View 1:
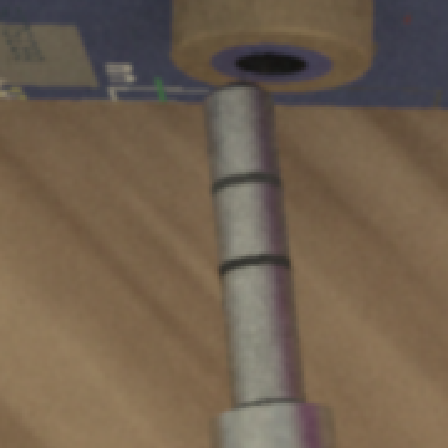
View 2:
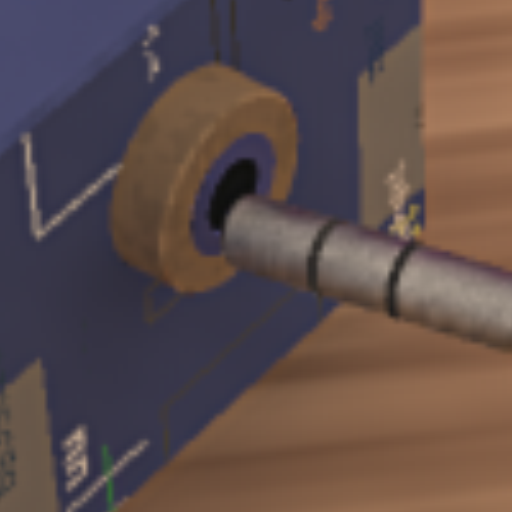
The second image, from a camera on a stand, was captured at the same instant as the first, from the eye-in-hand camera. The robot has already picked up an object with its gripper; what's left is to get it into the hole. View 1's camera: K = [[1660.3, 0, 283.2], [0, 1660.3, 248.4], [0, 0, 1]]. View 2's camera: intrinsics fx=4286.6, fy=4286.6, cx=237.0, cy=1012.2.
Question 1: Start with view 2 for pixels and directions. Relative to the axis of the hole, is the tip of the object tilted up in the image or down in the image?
down
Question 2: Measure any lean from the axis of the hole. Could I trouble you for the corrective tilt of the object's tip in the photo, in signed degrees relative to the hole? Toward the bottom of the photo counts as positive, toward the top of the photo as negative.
-10°
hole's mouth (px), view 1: (271,64)
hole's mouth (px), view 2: (233,194)
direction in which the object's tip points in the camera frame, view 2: [-0.84, -0.34, 0.43]
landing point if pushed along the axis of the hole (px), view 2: (209,214)
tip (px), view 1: (236,91)
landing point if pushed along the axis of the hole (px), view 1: (237,63)
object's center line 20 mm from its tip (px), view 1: (258,304)
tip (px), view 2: (234,227)
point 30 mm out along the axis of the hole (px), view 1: (261,395)
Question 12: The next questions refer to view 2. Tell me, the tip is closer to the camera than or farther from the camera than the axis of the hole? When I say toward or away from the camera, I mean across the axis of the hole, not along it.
closer
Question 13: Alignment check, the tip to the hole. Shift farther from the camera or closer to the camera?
farther
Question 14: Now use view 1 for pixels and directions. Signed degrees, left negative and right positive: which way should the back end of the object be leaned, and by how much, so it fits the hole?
-7°
